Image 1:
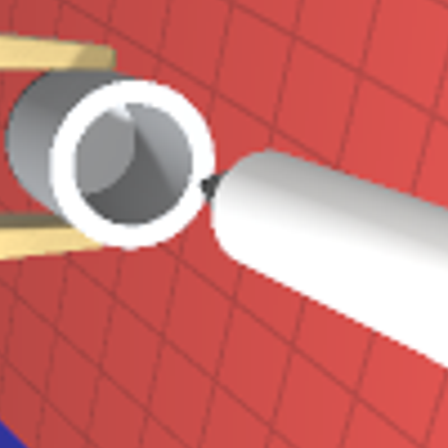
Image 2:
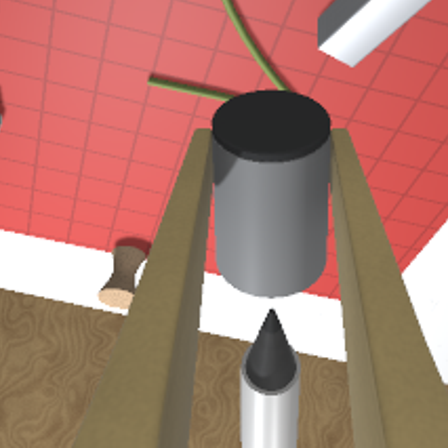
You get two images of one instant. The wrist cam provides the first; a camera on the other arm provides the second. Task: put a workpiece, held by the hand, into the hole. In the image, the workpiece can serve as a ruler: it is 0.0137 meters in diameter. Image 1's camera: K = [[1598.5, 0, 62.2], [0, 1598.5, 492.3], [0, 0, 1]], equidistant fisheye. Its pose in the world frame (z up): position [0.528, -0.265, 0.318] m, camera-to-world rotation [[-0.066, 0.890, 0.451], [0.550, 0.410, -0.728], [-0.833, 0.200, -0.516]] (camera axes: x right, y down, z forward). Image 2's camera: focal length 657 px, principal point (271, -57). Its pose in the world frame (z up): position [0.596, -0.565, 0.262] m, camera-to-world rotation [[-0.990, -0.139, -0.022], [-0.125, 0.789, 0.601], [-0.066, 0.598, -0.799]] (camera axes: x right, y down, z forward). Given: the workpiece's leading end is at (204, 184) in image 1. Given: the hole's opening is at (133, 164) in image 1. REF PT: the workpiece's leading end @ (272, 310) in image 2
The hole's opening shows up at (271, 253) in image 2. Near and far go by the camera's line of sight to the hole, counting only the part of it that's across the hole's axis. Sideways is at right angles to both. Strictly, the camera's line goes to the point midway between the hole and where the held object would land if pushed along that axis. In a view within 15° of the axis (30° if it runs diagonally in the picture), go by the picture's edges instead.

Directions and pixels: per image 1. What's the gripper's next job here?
Swing the workpiece's rear end 6° closer to the camera, pivoting on its leading end. Shift the workpiece 1.7 mm down in the image and 3.5 mm closer to the camera. Then push it straight in.
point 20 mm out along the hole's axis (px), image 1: (177, 186)
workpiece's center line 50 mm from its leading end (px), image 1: (411, 269)
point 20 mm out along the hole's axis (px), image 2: (271, 330)
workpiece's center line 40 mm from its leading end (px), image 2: (269, 428)
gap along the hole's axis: 18.7 mm
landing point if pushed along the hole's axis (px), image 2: (272, 240)
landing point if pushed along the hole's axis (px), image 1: (161, 164)
